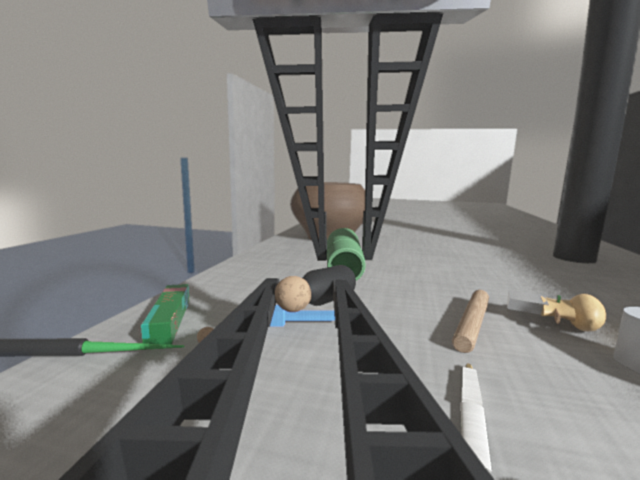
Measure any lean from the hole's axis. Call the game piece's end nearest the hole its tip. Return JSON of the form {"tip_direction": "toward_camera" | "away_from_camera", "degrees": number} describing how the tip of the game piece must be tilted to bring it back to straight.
{"tip_direction": "toward_camera", "degrees": 20}

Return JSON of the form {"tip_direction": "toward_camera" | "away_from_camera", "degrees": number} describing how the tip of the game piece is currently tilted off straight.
{"tip_direction": "away_from_camera", "degrees": 20}

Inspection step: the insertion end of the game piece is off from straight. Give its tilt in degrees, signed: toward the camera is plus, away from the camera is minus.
-20°

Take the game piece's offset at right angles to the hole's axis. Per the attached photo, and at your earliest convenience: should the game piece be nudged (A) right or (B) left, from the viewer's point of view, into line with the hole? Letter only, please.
A

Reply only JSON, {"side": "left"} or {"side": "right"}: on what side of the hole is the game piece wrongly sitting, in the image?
{"side": "left"}

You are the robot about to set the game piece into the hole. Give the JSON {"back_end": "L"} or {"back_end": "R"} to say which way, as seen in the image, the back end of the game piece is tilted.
{"back_end": "L"}

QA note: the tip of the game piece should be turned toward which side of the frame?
Left

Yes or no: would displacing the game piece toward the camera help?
Yes

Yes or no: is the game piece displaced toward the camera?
No
